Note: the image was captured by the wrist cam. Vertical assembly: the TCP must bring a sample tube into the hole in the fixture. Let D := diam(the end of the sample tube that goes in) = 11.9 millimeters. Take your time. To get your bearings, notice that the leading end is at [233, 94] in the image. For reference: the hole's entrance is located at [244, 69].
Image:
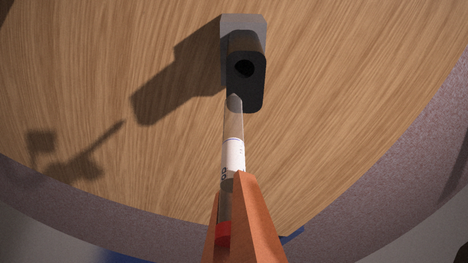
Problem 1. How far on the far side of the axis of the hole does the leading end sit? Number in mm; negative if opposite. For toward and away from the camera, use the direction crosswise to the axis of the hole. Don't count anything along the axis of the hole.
12.5
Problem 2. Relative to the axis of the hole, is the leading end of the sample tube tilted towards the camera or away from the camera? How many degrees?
0°
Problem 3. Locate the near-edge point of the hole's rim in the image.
[244, 59]
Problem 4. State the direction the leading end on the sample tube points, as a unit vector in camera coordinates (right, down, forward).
[0.00, -0.65, 0.76]
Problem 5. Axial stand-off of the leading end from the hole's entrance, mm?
16.5 mm
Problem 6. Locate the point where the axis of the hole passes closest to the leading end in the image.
[245, 78]
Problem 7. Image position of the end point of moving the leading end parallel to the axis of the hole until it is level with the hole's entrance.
[233, 83]
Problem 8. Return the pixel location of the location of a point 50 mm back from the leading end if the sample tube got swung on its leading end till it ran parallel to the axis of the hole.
[233, 142]
